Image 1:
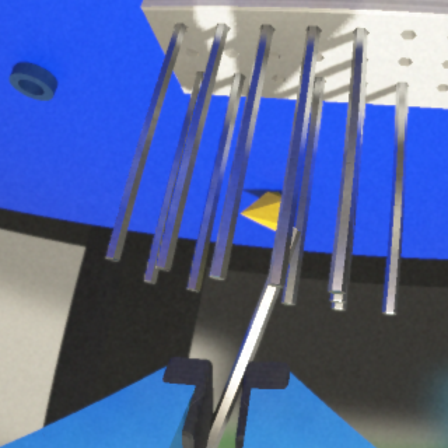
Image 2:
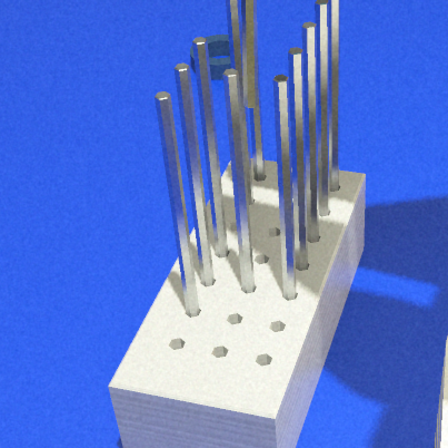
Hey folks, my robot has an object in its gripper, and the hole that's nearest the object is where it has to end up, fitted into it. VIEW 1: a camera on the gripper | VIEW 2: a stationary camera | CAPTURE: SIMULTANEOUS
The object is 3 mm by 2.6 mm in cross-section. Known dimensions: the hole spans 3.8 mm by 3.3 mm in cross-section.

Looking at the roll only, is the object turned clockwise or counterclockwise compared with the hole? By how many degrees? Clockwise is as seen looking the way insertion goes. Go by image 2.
Hard to tell from this view: probably between 13° clockwise and 15° counterclockwise. A closer look or another angle would help.
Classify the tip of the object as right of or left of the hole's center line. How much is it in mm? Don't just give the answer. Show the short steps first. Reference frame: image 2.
Tip at [250, 106], hole at [261, 259]
Gap along the axis ≈ 41.9 mm
Pushed straight in, it lands at [261, 260]
Its miss has a component of 0.2 px left
Scale that way ≈ 4.2 px/mm
Offset = 0.2 / 4.2 = 0.0 mm
So: 0.0 mm
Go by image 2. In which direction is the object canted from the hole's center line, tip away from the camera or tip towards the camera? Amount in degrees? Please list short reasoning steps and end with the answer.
Tip at [250, 106]
10 mm back along its center line: [250, 58]
If it were straight, that would be at [247, 62]
The difference has a component of 5.1 px away from the camera
At about 2.54 px/mm, that's 5.1 / 2.54 = 2.0 mm
Its rear end leans asin(2.0 / 10) = 12° that way, so its tip points towards the camera
So: towards, 12°
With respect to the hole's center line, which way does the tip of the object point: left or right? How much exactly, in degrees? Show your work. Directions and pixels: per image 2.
Tip at [250, 106]
10 mm back along its center line: [250, 58]
If it were straight, that would be at [247, 62]
The difference has a component of 2.4 px right
At about 4.98 px/mm, that's 2.4 / 4.98 = 0.5 mm
Its rear end leans asin(0.5 / 10) = 3° that way, so its tip points left
So: left, 3°
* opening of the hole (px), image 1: [316, 57]
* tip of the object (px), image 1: [294, 229]
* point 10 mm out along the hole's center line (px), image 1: [312, 92]
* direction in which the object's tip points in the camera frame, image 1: [0.35, -0.83, 0.43]
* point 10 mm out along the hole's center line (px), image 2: [259, 226]
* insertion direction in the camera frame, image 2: [0.04, 0.70, 0.71]
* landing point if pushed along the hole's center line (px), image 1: [317, 57]
